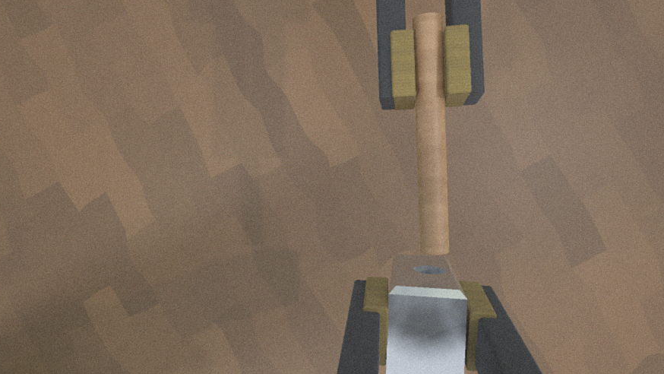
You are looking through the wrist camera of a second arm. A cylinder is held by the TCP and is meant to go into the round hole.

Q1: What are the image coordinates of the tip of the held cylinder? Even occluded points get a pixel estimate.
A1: (434, 251)
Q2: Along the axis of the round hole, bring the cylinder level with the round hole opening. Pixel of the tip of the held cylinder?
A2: (433, 270)
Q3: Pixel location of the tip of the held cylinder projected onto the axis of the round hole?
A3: (430, 250)
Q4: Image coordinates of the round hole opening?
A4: (429, 269)
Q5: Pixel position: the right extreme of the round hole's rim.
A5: (446, 271)
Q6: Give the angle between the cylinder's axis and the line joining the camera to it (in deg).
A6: 77
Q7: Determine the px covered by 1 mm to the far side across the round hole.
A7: 0.7
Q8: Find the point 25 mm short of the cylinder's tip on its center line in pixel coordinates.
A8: (432, 182)
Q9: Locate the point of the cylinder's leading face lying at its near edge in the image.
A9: (434, 254)
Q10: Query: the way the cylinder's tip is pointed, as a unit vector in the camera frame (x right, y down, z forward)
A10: [0.04, 1.00, 0.06]
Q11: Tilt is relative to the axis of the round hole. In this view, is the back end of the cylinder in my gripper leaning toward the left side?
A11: Yes
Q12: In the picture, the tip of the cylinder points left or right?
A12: right
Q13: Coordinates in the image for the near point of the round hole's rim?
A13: (429, 274)
